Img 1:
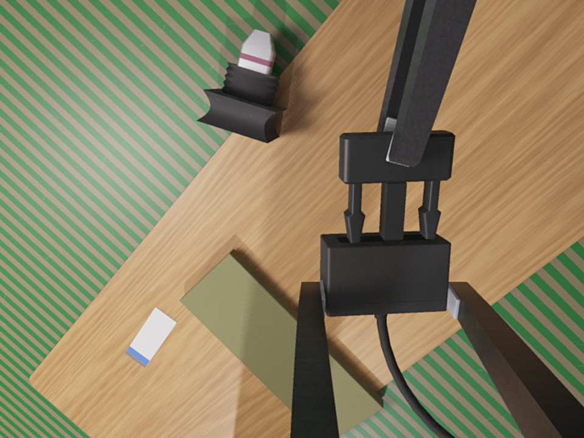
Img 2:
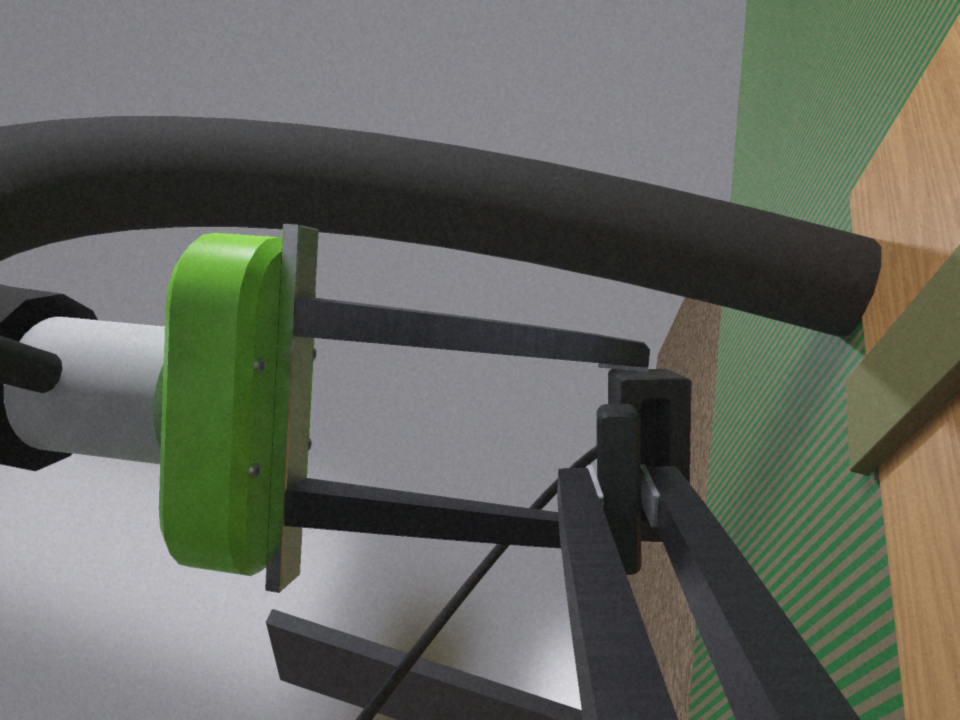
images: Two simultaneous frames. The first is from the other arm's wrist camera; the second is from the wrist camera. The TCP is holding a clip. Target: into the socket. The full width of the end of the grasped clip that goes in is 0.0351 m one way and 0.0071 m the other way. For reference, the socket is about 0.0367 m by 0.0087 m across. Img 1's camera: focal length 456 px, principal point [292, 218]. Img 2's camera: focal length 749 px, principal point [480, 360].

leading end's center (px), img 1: [390, 237]
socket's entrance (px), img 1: [383, 238]
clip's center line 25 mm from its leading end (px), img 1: [394, 171]
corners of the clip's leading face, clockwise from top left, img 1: [346, 236], [428, 231], [435, 238], [350, 243]
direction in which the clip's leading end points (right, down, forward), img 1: [0.01, 0.94, 0.33]
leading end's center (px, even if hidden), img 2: [614, 460]
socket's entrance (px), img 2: [655, 461]
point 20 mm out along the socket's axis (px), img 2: [669, 477]
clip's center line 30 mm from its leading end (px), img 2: [618, 486]
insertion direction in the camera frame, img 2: [0.04, -0.09, 1.00]
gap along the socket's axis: 4 mm
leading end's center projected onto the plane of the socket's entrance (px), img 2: [612, 458]
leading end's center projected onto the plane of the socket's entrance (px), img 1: [390, 247]
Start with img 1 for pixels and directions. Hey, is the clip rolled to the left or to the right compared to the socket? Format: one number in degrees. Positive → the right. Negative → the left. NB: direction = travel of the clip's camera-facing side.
+0.9
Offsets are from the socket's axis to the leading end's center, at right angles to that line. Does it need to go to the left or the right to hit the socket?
left
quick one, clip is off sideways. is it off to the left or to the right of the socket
to the right
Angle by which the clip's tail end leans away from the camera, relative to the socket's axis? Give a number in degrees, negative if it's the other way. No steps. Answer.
-6.1
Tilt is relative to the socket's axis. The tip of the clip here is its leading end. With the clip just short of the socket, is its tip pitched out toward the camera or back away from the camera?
Back away from the camera
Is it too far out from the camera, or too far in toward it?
Too far in toward the camera, 12 mm.
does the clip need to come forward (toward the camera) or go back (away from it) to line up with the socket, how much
back, 12 mm
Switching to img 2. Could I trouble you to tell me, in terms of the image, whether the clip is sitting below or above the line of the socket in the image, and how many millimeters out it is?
Above, 1 mm
